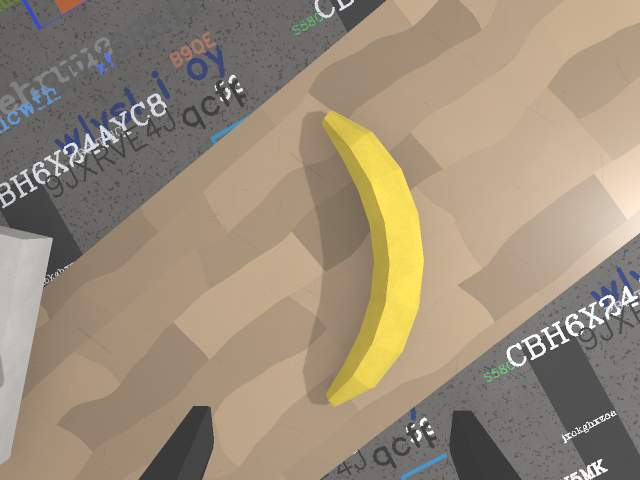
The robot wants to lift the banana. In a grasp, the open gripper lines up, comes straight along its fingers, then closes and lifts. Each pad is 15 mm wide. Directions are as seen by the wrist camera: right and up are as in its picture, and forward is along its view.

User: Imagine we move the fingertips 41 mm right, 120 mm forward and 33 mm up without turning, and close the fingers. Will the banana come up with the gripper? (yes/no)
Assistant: yes

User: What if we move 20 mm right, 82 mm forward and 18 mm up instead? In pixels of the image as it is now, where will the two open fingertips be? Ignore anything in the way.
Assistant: [294, 313] and [436, 315]
